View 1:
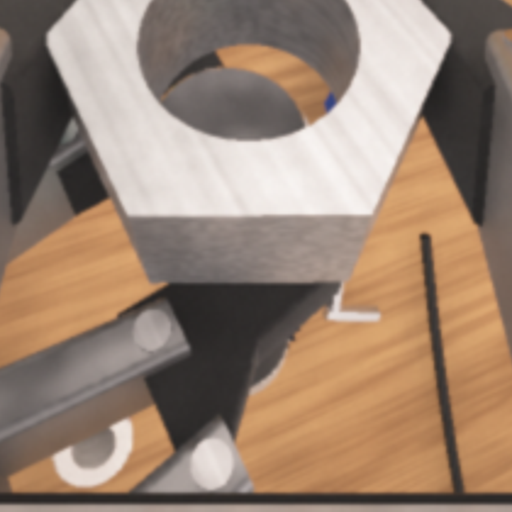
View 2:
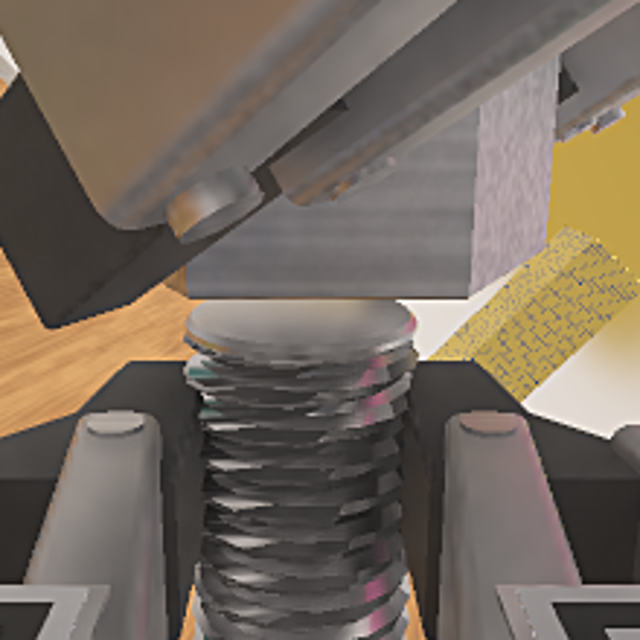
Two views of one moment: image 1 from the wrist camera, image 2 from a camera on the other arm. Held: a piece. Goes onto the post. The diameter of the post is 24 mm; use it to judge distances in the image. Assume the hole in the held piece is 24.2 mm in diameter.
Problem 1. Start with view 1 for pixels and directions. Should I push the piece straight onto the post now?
Not yet. Shift the piece 2.8 mm left and 0.9 mm away from the camera. Then push it straight on.
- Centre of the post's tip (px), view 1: (227, 138)
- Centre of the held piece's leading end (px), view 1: (248, 124)
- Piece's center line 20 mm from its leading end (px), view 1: (248, 38)
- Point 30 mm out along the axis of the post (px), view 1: (221, 9)
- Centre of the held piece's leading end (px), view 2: (322, 251)
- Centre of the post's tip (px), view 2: (300, 311)
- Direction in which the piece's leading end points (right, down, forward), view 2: [0.00, 0.96, 0.28]
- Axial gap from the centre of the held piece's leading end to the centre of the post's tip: 5.7 mm
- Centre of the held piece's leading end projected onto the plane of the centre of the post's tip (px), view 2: (322, 306)
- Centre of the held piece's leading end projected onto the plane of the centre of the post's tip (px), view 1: (248, 144)
